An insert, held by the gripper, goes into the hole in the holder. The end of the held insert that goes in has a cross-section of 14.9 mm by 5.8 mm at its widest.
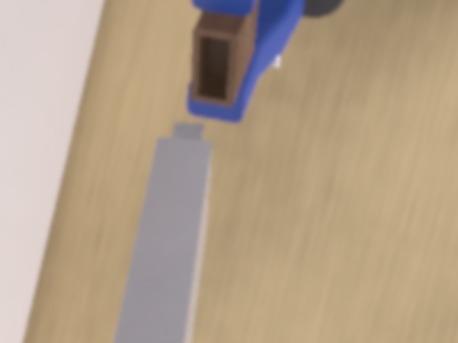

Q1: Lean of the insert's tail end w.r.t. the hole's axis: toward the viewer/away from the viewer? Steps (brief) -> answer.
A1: If it were straight, the insert would be seen about 42° from end-on
It's seen about 36° from end-on
Its tail end leans 42 - 36 = 6° toward the viewer, so its tip points away from the viewer
So: Toward

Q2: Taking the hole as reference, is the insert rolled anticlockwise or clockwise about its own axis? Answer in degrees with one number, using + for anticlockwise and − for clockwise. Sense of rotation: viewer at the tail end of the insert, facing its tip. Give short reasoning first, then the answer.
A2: Across its tip, its midline runs from [174, 151] to [201, 153]
Matched to the hole, that would run from [174, 151] to [201, 153]
So it's rolled about 0°
So: 0

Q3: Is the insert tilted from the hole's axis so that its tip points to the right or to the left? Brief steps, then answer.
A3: Tip at [188, 152]
50 mm back along its center line: [157, 334]
If it were straight, that would be at [111, 339]
The difference has a component of 39.7 px to the right
At about 6.13 px/mm, that's 39.7 / 6.13 = 6.5 mm
Its tail end leans asin(6.5 / 50) = 7° that way, so its tip points to the left
So: Left

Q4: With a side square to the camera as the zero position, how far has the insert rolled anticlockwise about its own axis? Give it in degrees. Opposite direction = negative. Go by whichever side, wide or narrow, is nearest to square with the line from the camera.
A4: 6

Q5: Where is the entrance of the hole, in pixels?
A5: [213, 68]

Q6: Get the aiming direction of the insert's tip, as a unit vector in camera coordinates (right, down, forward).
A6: [0.13, -0.67, 0.73]

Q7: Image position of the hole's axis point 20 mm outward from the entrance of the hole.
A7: [190, 123]

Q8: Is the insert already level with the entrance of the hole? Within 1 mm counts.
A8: No

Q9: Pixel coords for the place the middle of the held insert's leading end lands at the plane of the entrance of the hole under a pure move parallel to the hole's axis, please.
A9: [220, 74]

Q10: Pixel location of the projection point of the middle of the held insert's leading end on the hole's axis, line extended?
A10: [180, 147]
